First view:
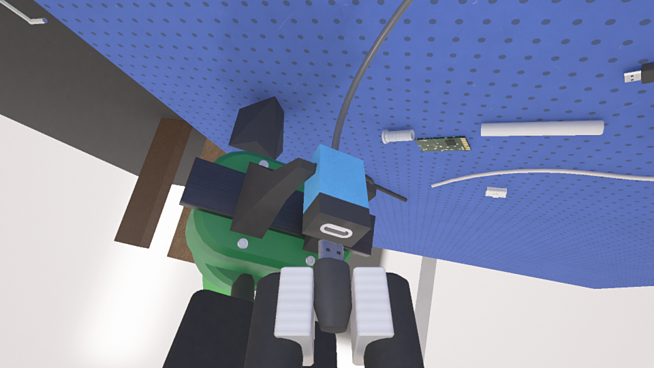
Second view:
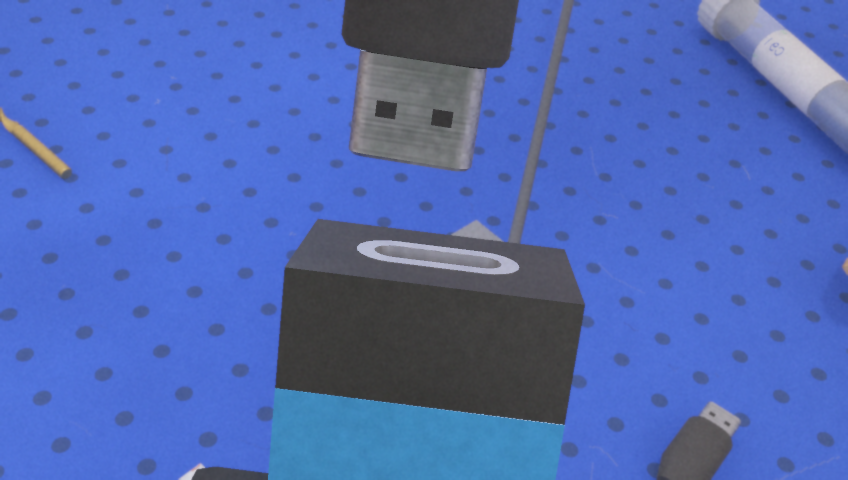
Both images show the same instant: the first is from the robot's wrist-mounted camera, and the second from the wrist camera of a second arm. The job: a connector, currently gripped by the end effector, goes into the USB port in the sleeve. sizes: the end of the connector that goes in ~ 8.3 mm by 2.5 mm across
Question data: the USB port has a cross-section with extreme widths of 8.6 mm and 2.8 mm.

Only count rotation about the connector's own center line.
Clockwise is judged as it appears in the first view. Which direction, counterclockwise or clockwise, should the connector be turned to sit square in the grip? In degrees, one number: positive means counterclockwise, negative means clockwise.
30
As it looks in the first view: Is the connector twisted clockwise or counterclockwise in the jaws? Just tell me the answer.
Clockwise
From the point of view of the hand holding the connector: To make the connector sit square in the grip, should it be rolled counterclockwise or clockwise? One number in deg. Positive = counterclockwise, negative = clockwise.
30
